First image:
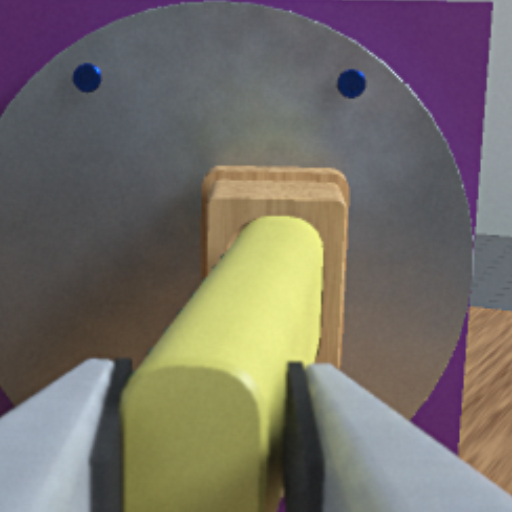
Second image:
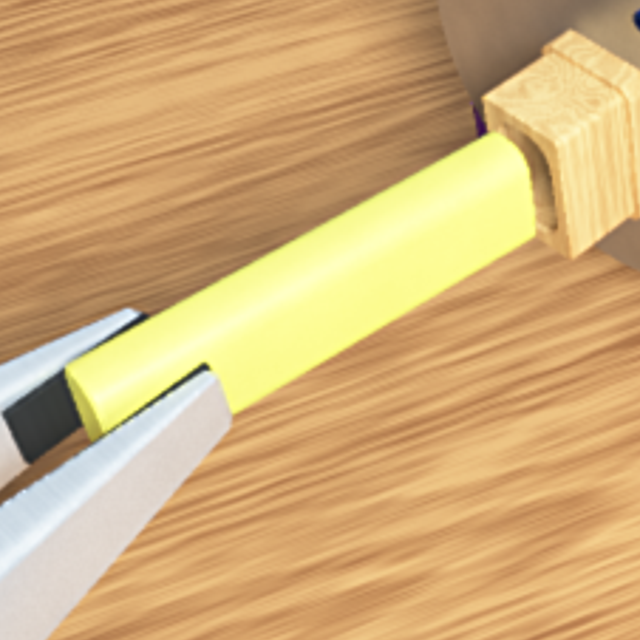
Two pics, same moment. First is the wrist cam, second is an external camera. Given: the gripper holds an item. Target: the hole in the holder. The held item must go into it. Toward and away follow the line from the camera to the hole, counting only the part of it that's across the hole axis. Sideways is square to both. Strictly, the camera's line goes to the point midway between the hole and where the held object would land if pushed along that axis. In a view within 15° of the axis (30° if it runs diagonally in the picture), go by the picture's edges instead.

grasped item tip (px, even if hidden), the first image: x=278, y=293
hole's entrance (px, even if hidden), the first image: x=273, y=300
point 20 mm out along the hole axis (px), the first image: x=274, y=325
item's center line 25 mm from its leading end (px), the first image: x=265, y=321
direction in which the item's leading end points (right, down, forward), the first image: [0.14, -0.25, 0.96]
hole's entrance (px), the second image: x=527, y=179
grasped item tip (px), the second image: x=514, y=184
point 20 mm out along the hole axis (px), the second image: x=467, y=223
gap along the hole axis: 4.9 mm
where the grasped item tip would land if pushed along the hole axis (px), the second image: x=528, y=173
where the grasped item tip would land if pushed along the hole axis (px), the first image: x=278, y=287

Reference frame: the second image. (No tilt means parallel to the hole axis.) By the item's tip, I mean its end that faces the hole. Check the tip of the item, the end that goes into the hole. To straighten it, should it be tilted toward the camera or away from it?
Away from it

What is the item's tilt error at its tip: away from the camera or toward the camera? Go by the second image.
The tip is off by 3° toward the camera.

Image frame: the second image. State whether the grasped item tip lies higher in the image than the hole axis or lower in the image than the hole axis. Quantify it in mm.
1.1 mm higher

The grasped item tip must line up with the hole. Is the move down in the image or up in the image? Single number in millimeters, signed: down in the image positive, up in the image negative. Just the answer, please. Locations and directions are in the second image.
1.1

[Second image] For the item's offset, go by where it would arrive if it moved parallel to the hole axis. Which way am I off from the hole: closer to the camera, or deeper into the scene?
Closer to the camera.

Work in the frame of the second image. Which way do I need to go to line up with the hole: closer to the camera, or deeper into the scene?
Deeper into the scene.

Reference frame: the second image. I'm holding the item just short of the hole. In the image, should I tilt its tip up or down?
Up

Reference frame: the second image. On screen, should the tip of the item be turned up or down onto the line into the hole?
up

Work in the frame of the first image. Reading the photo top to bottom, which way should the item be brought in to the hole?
Toward the bottom

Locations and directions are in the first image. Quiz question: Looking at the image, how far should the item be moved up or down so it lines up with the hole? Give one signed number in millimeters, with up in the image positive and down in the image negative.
-2.5 mm
